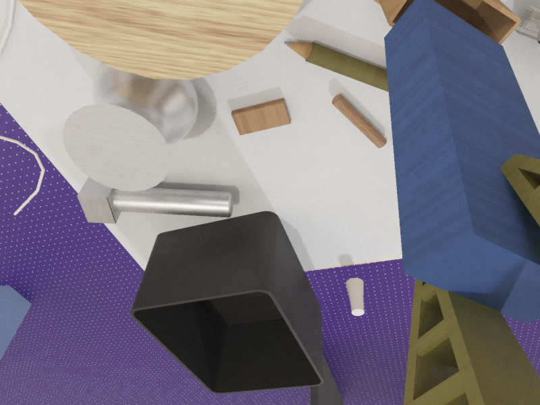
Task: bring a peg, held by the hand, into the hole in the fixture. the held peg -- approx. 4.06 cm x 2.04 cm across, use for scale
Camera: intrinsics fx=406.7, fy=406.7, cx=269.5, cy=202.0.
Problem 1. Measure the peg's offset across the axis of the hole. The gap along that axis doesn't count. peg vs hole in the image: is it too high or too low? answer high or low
low
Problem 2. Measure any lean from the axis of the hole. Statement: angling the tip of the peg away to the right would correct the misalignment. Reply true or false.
false
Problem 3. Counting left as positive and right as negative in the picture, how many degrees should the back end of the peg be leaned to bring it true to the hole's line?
-4.1°
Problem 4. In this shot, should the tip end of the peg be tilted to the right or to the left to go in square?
It should be tilted to the left.
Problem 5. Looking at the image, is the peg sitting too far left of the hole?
Yes
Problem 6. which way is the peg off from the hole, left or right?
left
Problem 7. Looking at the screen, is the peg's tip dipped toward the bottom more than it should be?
No
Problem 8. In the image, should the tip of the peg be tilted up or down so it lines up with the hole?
down
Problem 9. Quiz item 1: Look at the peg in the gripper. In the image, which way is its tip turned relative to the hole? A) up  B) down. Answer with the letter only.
A
